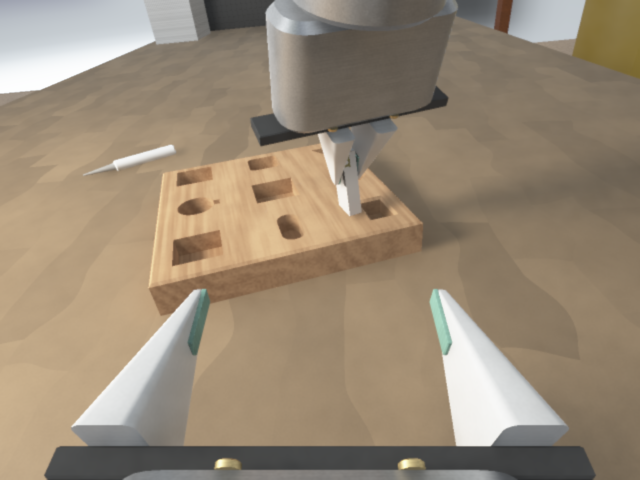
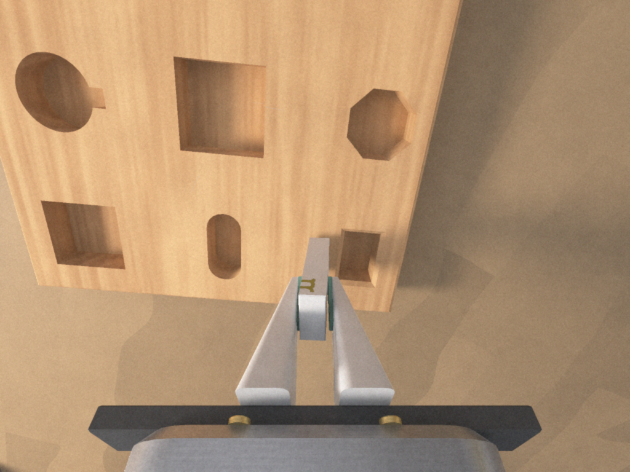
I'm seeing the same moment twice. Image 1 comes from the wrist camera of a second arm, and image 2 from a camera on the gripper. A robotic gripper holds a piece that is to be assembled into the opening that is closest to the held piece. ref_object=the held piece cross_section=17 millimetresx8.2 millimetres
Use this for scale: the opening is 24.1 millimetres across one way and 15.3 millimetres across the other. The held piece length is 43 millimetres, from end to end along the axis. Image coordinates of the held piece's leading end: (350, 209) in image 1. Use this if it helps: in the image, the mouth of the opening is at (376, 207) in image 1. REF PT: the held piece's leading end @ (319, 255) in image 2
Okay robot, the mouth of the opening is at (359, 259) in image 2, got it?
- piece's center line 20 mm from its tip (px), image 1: (346, 181)
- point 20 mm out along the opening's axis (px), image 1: (375, 179)
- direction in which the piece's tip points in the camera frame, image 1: [0.15, 0.81, 0.56]
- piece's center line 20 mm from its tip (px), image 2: (316, 280)
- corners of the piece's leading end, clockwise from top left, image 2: (309, 237), (329, 237), (328, 273), (309, 272)
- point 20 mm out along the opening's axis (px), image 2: (365, 284)
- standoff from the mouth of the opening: 2 mm
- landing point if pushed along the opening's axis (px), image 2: (319, 253)
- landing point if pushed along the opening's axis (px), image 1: (350, 211)

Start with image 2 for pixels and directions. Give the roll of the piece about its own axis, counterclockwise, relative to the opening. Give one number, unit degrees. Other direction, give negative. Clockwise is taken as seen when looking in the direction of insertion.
5

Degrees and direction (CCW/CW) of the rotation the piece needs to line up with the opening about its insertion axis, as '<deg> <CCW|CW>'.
5 CW

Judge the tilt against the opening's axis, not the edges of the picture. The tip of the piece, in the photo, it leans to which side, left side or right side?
right

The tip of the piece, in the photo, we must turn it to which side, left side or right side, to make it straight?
left

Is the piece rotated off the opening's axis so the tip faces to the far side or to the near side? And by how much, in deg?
far side, 1 deg

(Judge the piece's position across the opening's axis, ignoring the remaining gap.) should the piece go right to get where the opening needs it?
yes

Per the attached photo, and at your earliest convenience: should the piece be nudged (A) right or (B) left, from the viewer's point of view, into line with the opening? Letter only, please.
A

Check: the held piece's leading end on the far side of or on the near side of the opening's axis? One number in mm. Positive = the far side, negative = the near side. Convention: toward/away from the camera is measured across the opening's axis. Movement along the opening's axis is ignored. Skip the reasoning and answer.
-6

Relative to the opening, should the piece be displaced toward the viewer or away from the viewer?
Away from the viewer

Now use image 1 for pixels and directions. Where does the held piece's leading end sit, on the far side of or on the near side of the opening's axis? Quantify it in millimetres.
near side, 5 mm

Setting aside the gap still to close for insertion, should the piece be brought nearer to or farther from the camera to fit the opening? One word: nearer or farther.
farther
